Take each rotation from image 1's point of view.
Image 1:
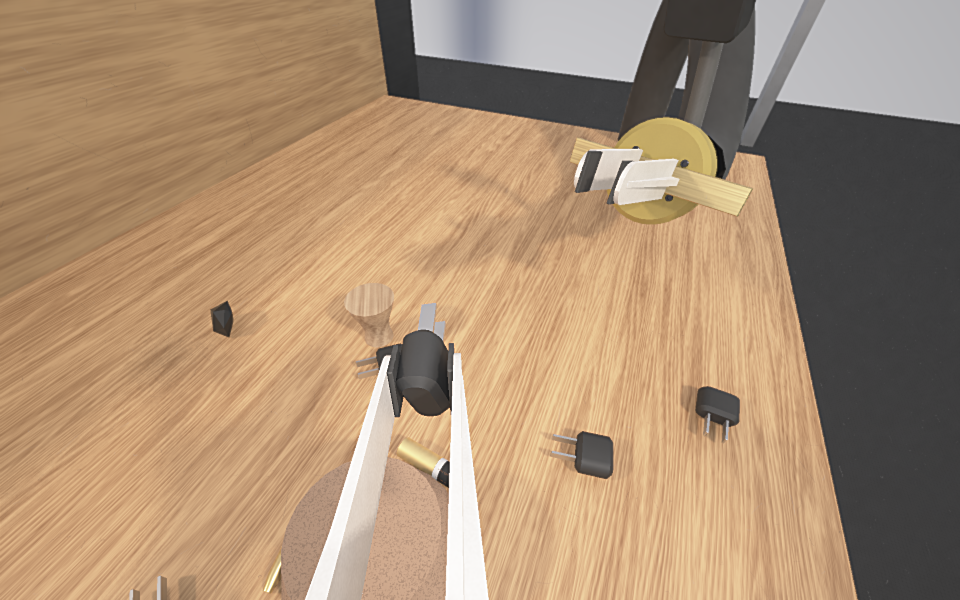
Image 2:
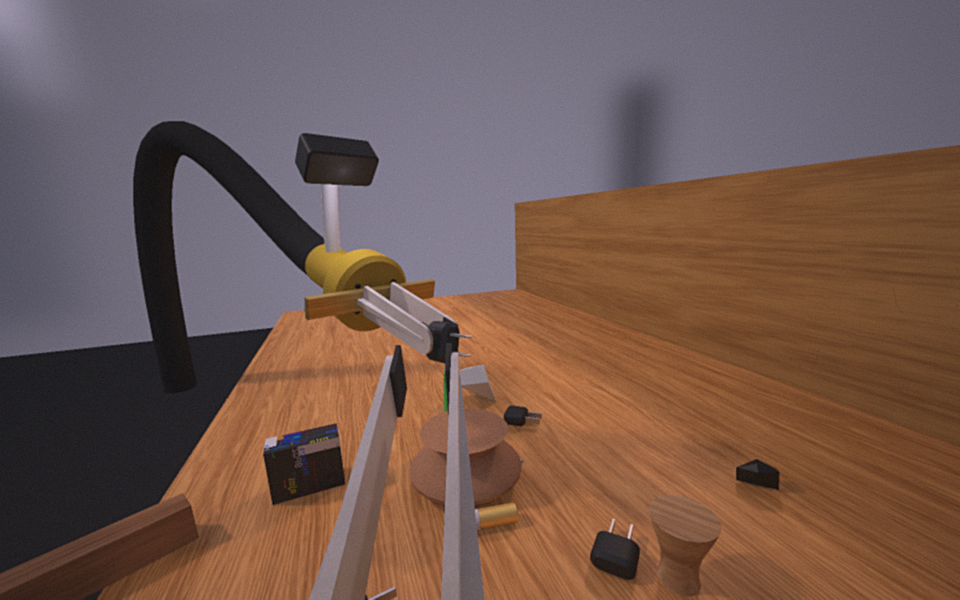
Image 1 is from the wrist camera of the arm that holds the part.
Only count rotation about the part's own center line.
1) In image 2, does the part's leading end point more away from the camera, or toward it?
Toward
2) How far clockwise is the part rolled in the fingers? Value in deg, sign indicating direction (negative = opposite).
-13
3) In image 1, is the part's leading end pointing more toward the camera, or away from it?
Away
